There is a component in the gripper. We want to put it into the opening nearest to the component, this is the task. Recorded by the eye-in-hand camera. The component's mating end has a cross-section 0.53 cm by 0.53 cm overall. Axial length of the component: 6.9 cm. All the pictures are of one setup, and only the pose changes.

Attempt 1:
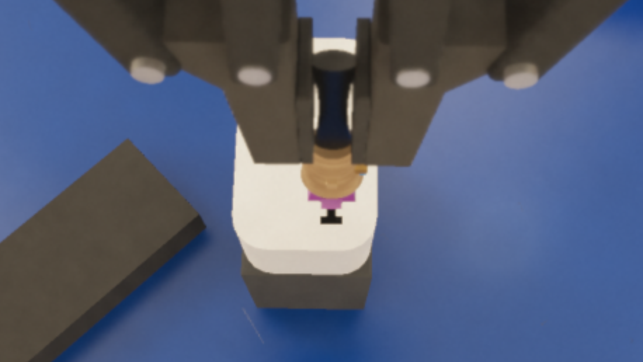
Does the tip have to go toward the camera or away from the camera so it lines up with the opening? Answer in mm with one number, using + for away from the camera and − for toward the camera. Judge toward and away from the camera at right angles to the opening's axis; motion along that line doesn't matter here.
0.0
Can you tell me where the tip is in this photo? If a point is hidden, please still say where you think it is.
[331, 199]
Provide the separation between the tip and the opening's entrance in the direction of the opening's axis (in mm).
11.8 mm

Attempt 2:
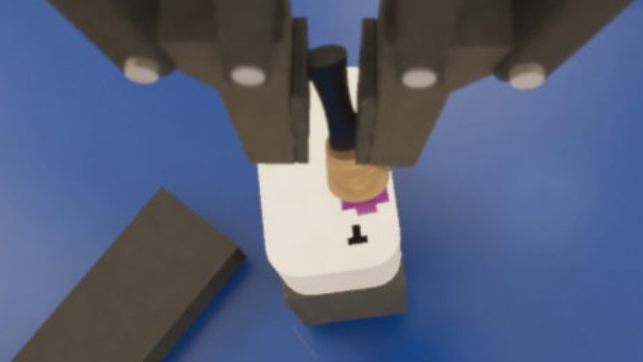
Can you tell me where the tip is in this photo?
[366, 205]
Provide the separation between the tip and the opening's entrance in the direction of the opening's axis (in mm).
26.0 mm

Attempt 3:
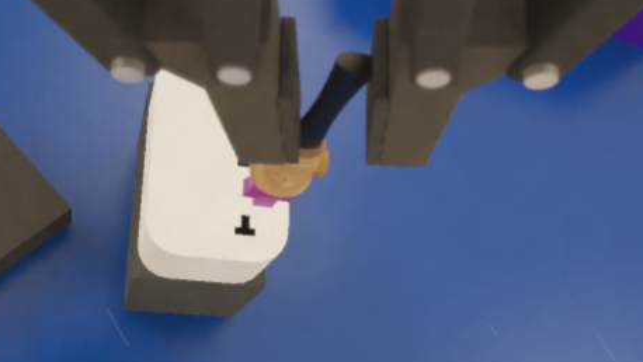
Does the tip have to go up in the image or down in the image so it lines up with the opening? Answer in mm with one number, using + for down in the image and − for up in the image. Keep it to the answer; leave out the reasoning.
1.5
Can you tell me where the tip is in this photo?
[262, 197]
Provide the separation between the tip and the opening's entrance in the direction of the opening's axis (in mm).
19.6 mm
